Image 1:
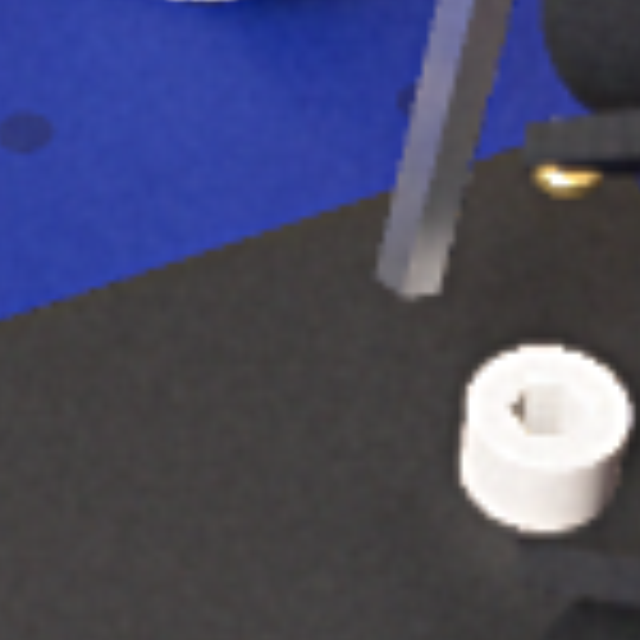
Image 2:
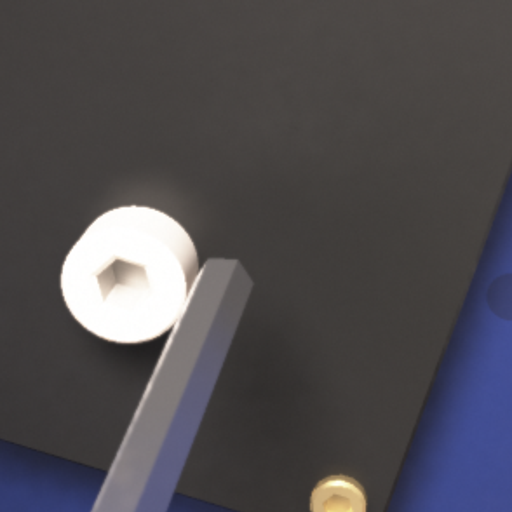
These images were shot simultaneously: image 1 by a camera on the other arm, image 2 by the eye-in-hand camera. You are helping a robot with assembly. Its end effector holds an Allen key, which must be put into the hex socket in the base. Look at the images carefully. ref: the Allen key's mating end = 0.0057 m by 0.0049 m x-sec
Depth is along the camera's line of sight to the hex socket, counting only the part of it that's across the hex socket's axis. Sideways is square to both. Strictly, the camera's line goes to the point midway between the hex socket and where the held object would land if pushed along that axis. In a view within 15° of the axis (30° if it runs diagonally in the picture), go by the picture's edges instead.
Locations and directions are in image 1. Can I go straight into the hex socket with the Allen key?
No. Swing the Allen key's back end 6° left and 5° to the near side, pivoting on its tip. Roll it 18° clockwise, as seen from its back end. Shift the Allen key 11.7 mm right and 3.9 mm to the near side. Then push it straight in.
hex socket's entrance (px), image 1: [549, 404]
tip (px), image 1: [409, 277]
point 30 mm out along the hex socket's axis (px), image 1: [595, 112]
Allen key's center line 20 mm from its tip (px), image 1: [460, 66]
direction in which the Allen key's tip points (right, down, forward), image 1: [-0.13, 0.72, 0.68]
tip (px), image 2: [225, 280]
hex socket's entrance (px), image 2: [123, 287]
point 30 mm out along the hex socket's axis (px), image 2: [49, 404]
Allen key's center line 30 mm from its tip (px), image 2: [156, 445]
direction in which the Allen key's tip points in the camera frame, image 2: [-0.01, -0.49, 0.87]
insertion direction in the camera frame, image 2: [-0.05, -0.37, 0.93]
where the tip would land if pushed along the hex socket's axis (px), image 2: [237, 253]
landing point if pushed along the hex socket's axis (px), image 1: [403, 349]

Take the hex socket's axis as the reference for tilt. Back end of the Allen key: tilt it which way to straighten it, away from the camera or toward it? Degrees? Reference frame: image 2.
Toward the camera, 8°

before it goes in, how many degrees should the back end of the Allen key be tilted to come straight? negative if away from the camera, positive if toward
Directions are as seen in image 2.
+8°
